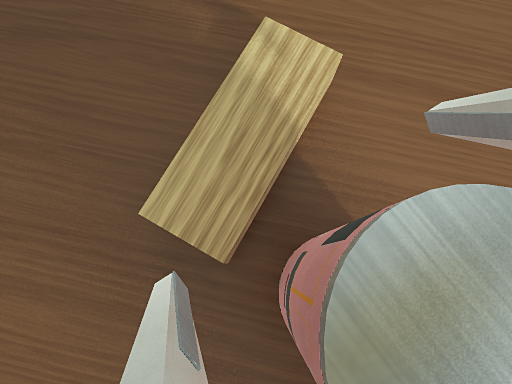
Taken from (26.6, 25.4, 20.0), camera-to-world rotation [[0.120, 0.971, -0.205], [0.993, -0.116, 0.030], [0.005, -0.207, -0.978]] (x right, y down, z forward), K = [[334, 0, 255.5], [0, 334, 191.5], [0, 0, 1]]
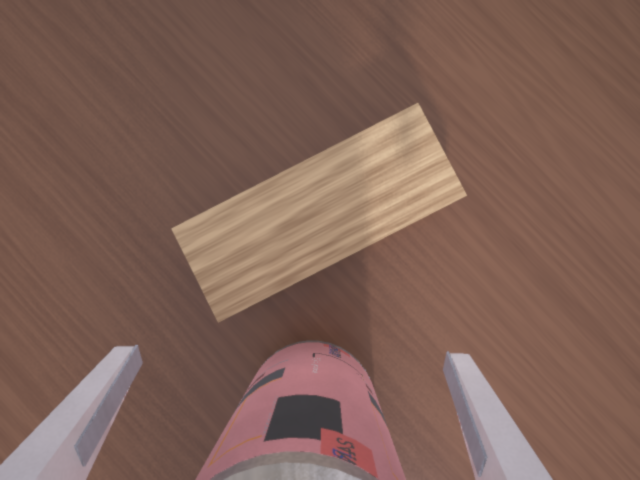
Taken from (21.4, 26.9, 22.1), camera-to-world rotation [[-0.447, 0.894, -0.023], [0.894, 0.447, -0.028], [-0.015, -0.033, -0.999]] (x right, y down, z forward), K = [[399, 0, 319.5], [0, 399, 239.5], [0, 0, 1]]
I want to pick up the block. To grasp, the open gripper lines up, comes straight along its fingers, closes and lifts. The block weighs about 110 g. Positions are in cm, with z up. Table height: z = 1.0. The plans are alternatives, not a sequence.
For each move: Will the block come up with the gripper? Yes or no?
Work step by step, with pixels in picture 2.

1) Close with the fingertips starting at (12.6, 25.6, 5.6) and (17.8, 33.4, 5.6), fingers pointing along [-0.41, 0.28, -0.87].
Open fingertips: (393, 50) and (506, 246)
Their height above the table: 4.6 cm
Way in: clear.
Between the pads: nothing. They close 2.9 cm to the side of it.
Answer: No

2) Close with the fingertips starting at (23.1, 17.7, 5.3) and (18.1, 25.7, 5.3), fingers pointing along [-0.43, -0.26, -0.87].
Open fingertips: (115, 191) and (336, 170)
Their height above the table: 4.3 cm
Way in: clear.
Between the pads: nothing. They close 1.4 cm short of it.
Answer: No
